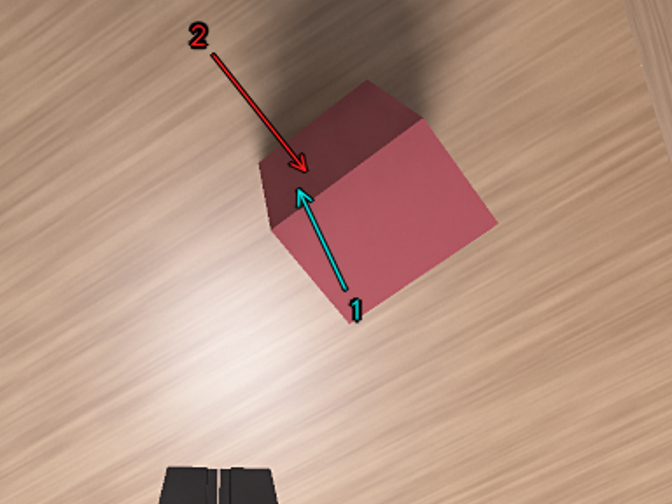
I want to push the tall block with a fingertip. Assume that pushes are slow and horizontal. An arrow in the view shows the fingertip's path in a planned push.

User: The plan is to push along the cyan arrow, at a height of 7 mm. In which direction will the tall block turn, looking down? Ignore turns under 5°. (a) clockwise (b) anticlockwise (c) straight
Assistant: a
